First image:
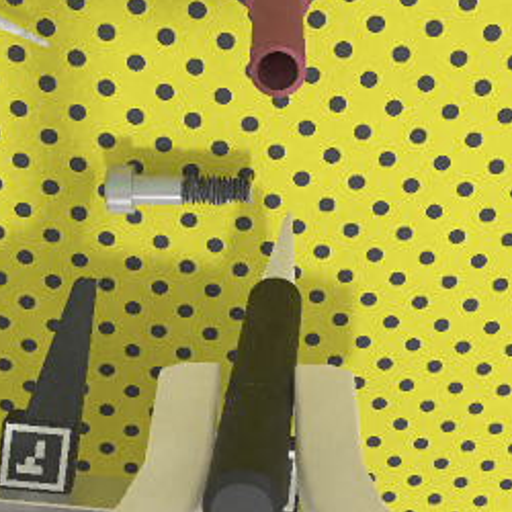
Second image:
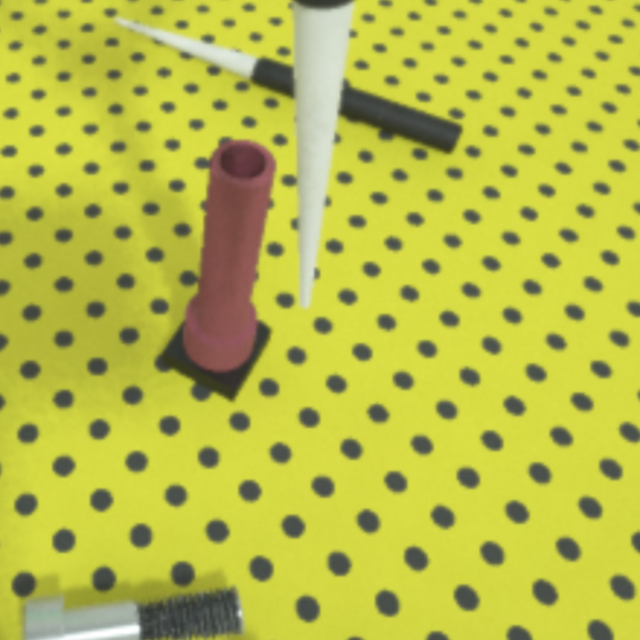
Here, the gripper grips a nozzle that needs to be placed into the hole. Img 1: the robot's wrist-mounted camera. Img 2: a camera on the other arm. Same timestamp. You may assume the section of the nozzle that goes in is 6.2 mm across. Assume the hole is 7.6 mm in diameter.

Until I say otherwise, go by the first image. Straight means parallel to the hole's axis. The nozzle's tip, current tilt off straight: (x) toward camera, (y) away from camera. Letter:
y

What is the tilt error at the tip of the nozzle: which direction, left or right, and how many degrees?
Right, 3°

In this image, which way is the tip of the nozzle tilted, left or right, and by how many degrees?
Right, 3 degrees

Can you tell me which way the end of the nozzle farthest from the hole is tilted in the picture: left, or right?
Left

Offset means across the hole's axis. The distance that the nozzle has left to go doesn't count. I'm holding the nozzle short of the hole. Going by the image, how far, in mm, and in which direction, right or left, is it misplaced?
1.7 mm, right

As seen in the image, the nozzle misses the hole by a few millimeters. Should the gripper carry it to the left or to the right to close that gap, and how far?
To the left, 1.7 mm

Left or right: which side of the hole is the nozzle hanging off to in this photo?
right

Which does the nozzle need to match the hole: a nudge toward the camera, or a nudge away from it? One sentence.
It needs a nudge toward the camera.

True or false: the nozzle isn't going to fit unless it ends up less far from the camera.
True

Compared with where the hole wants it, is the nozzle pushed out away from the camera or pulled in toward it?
Pushed out
